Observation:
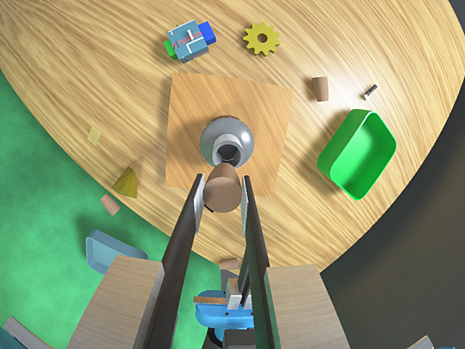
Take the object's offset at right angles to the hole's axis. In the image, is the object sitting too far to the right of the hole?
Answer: No

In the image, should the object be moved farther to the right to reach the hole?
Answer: Yes

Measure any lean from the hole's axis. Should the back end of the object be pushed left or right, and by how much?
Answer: Right, 2°

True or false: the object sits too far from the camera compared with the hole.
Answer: True
